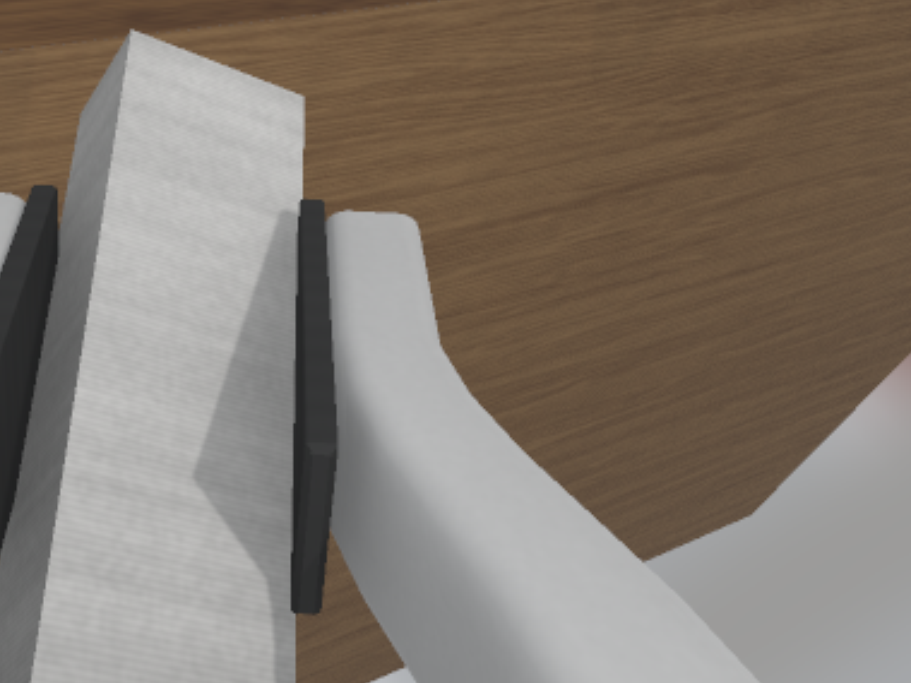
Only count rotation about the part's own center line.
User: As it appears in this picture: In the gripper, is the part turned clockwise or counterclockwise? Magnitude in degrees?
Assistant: Clockwise, 25 deg
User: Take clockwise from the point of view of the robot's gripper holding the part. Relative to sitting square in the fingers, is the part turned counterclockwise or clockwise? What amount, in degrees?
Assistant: Clockwise, 25 deg
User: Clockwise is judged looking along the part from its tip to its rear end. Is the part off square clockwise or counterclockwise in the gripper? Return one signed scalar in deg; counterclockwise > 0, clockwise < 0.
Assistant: 25
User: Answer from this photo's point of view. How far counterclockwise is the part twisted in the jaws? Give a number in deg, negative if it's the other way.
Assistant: -25
